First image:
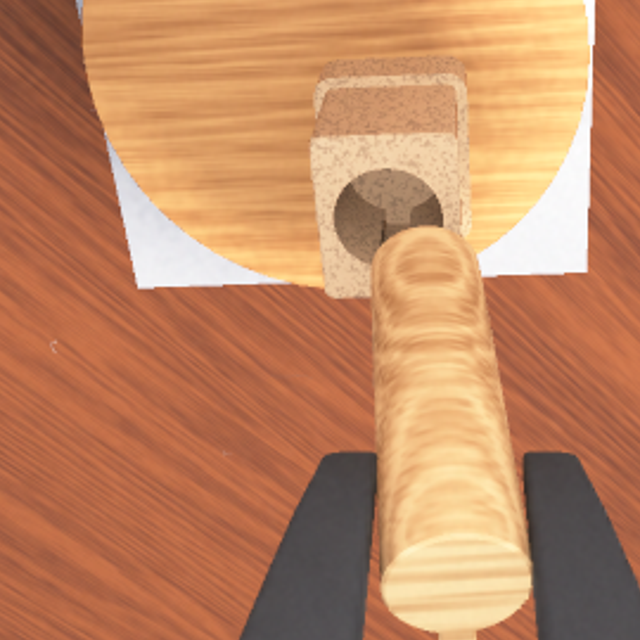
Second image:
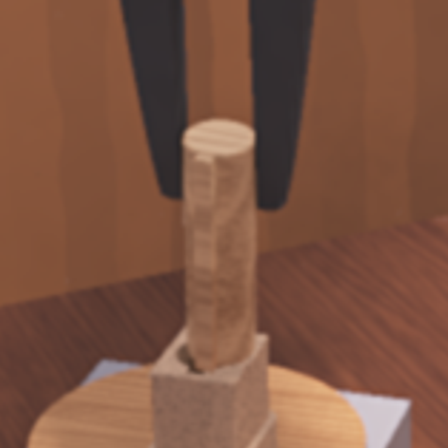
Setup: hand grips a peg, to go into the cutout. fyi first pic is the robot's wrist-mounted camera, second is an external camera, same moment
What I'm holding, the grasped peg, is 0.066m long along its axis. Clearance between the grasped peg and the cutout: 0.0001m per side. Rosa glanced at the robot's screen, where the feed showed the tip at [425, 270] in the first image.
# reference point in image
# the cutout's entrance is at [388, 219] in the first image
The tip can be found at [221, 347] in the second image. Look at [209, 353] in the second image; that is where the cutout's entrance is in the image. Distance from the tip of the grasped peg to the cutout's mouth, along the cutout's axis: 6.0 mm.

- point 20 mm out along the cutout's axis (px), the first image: [381, 275]
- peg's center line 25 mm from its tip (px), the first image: [435, 366]
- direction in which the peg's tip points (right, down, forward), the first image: [-0.08, -0.60, 0.80]
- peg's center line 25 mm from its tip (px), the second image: [220, 271]
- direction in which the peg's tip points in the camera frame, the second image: [0.02, 0.83, 0.55]
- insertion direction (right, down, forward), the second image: [0.05, 0.90, 0.43]
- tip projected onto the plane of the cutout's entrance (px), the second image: [221, 367]
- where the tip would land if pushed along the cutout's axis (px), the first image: [425, 254]
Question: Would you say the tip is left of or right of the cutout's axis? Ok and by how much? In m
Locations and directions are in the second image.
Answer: 0.0033 m right
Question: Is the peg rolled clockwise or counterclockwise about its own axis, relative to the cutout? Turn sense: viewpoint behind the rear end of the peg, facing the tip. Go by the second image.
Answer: clockwise
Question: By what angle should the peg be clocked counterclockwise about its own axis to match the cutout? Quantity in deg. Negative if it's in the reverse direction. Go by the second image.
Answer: 2
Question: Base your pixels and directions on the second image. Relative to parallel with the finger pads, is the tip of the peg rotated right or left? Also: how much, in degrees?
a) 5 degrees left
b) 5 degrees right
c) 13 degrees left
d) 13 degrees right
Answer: a
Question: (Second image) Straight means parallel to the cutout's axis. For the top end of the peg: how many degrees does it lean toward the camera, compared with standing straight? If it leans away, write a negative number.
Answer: +8°
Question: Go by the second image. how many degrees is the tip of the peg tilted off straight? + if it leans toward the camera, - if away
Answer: -8°
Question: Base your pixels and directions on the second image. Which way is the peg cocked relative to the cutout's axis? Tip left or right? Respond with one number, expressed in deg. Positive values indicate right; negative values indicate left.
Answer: -1
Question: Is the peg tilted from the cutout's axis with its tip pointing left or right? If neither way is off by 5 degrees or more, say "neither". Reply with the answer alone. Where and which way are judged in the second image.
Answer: neither
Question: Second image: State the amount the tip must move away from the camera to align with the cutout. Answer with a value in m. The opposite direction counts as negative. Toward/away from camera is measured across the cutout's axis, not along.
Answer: 0.0086
